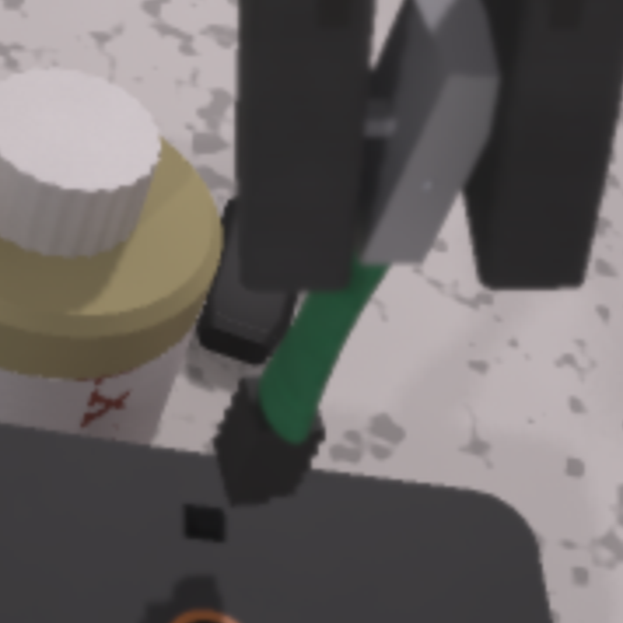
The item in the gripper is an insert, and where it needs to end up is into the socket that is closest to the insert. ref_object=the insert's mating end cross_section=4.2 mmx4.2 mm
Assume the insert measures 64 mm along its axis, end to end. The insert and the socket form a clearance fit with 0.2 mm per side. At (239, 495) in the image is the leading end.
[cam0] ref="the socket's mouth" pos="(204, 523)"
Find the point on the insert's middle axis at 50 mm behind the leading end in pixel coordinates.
(405, 153)
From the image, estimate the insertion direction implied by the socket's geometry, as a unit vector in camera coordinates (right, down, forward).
[-0.24, 0.74, 0.63]
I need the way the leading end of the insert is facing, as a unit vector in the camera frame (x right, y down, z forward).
[-0.24, 0.70, 0.67]
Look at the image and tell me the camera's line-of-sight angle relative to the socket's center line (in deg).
40°
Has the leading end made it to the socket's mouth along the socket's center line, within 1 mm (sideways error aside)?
No
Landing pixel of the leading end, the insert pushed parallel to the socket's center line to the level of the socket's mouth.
(222, 533)
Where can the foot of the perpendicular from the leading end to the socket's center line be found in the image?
(221, 484)
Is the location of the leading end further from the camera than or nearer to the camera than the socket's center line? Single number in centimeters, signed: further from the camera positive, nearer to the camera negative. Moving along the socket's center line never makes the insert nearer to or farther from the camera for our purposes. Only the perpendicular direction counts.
0.0
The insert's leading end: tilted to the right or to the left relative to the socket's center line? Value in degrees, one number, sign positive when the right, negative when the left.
-1
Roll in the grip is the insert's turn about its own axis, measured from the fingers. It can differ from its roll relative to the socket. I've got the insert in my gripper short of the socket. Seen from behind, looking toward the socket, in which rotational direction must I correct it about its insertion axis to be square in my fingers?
Clockwise
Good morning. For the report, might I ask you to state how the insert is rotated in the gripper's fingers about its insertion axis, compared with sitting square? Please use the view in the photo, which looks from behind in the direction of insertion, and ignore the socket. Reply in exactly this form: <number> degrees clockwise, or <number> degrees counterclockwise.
12 degrees counterclockwise
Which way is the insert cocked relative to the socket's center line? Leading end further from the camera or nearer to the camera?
Further
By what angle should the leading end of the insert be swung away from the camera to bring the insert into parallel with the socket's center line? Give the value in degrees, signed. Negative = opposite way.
-3
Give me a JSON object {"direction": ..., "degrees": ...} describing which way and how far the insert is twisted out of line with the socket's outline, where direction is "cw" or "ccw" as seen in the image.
{"direction": "ccw", "degrees": 12}
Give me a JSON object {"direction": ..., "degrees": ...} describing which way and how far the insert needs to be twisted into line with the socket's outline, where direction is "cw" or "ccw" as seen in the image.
{"direction": "cw", "degrees": 12}
